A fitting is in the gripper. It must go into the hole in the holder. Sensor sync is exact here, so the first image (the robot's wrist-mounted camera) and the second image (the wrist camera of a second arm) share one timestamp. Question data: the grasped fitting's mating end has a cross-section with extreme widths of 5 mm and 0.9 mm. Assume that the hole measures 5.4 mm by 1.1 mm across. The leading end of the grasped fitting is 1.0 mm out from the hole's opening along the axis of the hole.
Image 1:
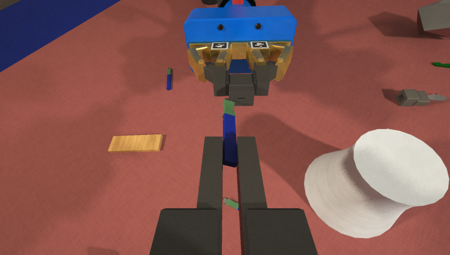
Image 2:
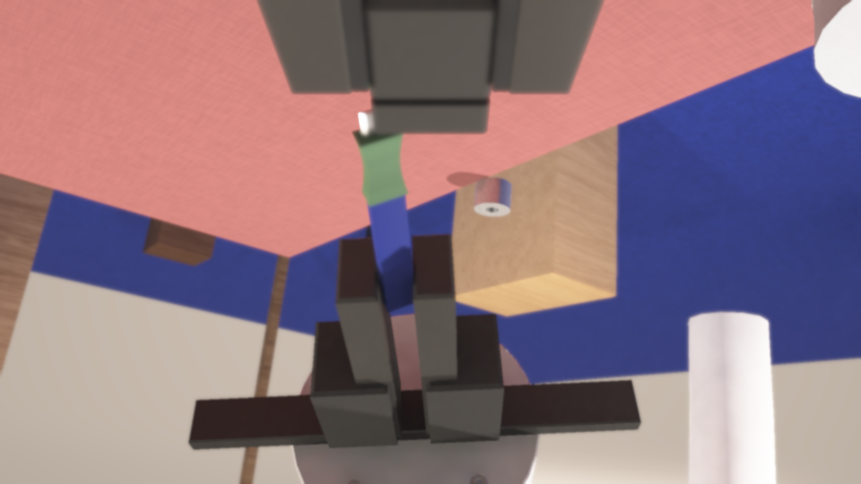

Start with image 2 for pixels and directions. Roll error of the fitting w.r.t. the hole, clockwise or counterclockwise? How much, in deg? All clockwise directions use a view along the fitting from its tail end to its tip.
clockwise, 22°

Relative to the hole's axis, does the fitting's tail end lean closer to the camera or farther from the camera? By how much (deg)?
closer, 4°

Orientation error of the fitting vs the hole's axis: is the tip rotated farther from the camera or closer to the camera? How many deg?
farther, 4°

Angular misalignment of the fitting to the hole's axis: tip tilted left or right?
left

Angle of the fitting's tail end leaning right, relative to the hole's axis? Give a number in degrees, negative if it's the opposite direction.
2
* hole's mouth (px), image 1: (241, 98)
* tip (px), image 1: (228, 99)
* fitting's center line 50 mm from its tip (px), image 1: (230, 155)
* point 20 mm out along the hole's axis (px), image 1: (242, 118)
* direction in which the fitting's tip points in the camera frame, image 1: [0.00, -0.65, 0.76]
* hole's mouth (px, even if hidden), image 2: (430, 103)
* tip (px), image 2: (374, 110)
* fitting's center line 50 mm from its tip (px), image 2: (397, 288)
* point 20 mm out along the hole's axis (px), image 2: (430, 184)
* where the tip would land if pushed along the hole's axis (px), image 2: (374, 105)
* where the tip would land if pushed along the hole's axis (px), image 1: (228, 98)

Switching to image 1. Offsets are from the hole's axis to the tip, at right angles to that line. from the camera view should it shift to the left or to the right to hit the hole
to the right

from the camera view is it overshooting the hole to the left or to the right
to the left

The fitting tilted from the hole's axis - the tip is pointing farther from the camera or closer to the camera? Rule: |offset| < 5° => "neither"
neither

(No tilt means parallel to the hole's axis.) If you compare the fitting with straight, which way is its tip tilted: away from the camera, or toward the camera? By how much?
Away from the camera, 4 degrees

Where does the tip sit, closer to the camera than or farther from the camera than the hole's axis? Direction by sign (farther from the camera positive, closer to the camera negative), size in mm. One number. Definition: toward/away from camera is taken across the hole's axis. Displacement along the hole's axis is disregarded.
-0.4
